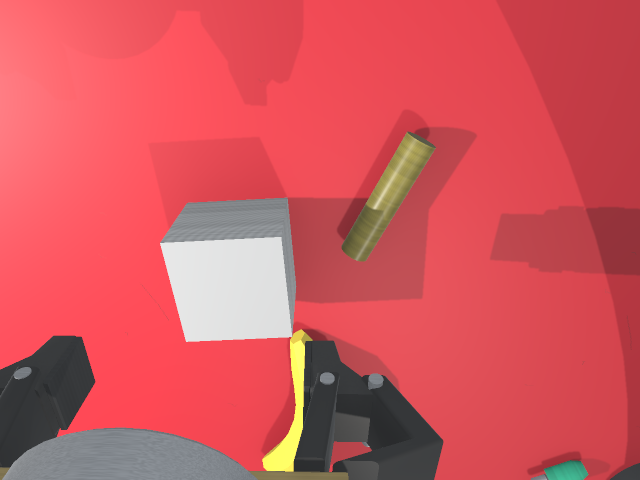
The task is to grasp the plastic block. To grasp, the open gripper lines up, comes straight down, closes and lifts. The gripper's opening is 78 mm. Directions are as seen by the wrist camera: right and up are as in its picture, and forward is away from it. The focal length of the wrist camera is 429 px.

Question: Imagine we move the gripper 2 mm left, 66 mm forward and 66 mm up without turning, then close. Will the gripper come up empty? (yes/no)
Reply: yes

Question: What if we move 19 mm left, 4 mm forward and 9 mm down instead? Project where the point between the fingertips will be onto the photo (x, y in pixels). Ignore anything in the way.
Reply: [149, 383]

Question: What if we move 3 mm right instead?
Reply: [205, 361]

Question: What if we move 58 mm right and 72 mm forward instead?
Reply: [345, 323]

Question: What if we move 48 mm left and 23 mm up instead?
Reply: [65, 298]
